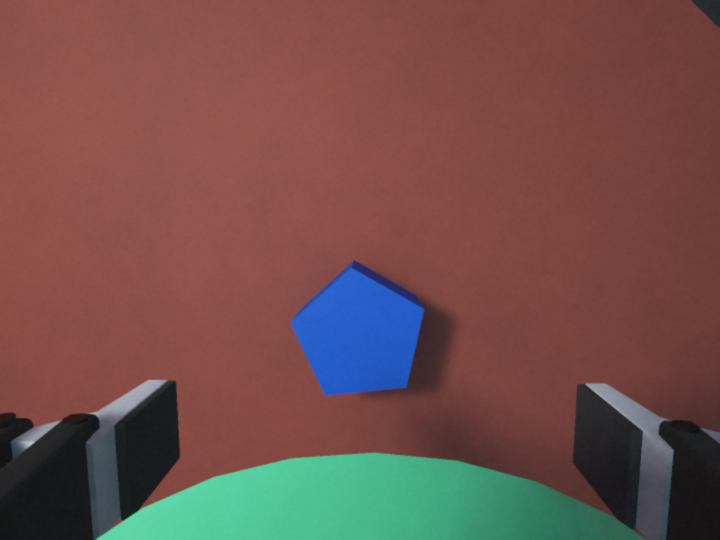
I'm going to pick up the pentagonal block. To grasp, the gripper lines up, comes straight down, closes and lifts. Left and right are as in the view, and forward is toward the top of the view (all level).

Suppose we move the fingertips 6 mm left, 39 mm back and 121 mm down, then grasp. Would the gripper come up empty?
No
